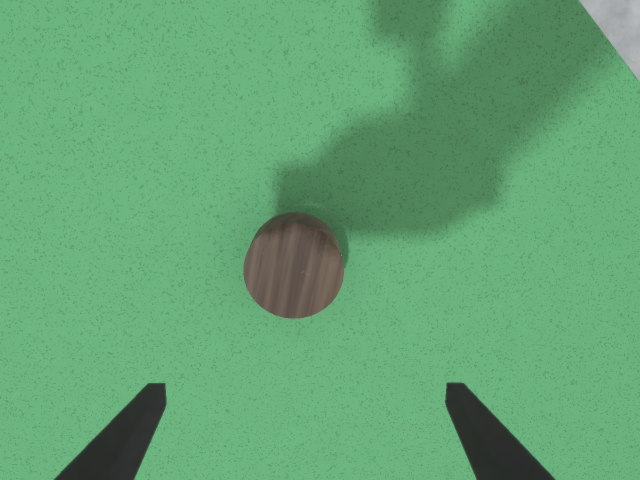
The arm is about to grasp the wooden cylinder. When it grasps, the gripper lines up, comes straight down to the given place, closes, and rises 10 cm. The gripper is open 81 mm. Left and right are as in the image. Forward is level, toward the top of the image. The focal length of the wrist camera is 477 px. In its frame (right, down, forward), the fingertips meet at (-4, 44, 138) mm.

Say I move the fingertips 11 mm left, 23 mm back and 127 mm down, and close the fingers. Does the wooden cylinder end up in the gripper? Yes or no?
No

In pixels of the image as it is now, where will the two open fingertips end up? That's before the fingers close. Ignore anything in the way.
(214, 300) and (360, 301)

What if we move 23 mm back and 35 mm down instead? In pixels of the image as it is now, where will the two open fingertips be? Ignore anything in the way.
(198, 395) and (415, 394)

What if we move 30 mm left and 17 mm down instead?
(88, 363) and (340, 363)
